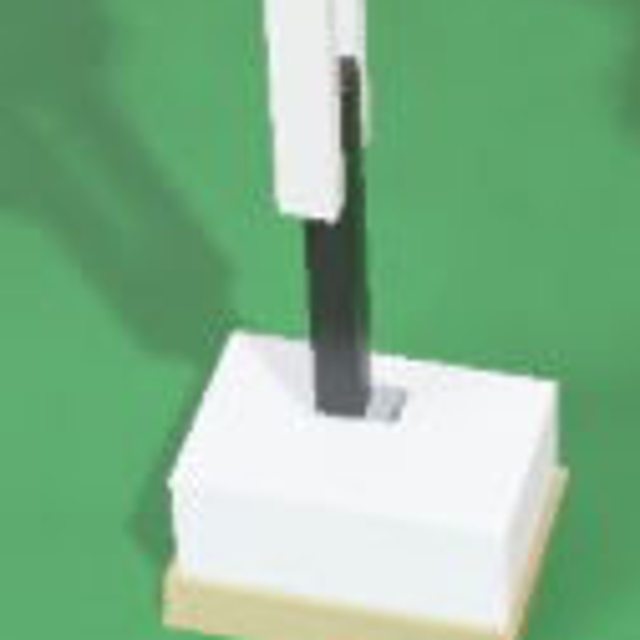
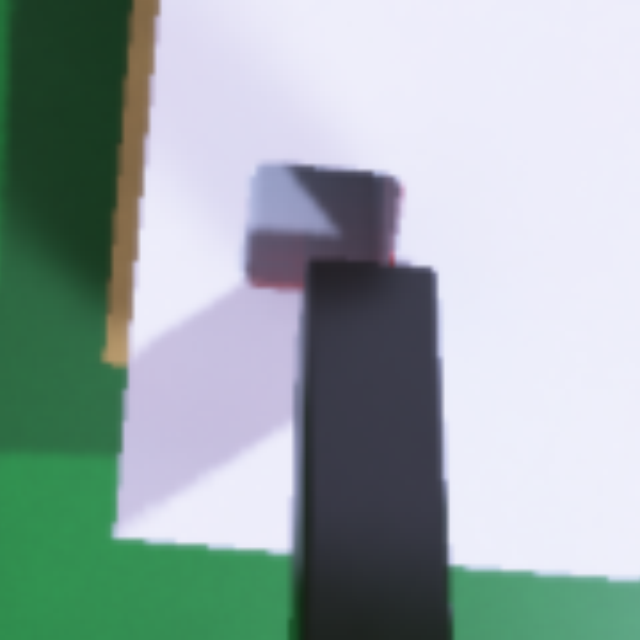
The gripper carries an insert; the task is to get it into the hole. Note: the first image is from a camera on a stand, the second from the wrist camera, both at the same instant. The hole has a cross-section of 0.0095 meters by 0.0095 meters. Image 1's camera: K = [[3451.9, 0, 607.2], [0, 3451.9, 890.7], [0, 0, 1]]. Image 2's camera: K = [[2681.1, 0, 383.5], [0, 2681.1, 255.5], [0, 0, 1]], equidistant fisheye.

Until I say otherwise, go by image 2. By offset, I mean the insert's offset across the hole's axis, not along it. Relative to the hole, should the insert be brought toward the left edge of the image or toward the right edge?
It should be brought toward the left edge.

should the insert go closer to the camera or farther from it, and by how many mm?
closer to the camera, 4.9 mm
